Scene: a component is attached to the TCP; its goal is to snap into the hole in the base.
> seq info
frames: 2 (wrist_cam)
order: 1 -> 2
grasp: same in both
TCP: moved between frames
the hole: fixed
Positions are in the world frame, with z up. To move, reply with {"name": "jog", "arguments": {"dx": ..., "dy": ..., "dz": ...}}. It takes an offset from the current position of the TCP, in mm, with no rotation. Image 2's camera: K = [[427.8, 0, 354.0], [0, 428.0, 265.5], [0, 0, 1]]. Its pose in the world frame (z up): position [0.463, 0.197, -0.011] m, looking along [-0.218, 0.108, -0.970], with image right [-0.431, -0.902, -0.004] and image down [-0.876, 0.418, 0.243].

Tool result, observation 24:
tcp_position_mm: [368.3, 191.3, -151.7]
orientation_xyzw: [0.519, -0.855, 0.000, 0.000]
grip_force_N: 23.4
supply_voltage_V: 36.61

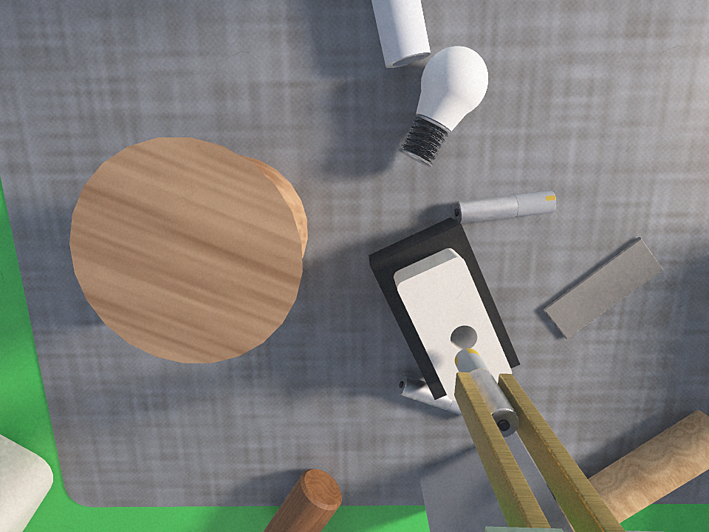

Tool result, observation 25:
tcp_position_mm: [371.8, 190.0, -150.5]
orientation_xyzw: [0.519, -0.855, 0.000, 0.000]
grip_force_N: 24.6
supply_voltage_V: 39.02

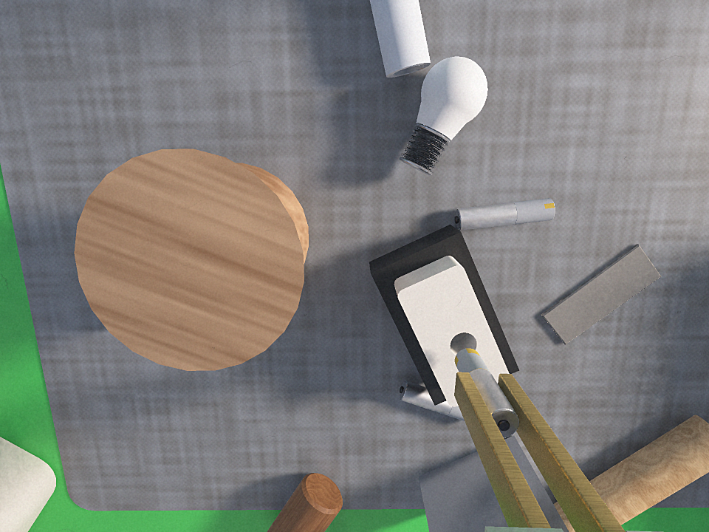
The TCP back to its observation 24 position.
{"name": "jog", "arguments": {"dx": -3.5, "dy": 1.3, "dz": -1.2}}
